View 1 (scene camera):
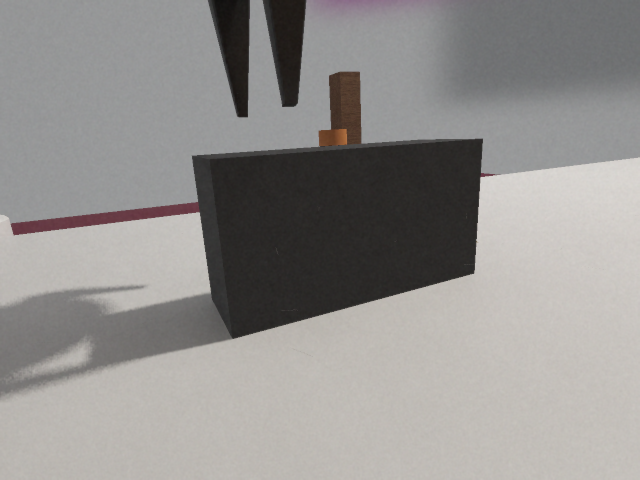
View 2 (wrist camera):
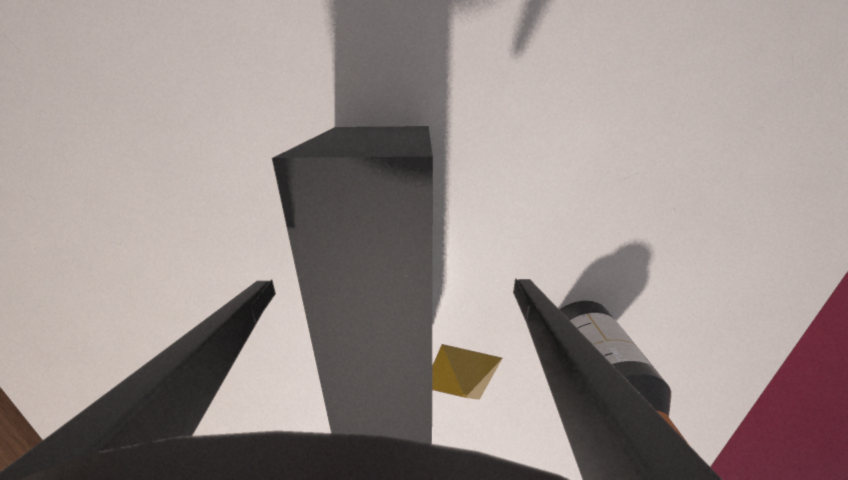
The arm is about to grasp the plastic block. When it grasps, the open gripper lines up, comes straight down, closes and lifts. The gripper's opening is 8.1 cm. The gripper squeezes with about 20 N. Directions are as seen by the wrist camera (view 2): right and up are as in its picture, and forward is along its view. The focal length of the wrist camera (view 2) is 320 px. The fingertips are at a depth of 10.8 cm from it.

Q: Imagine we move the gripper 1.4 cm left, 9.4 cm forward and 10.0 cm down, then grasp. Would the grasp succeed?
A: No
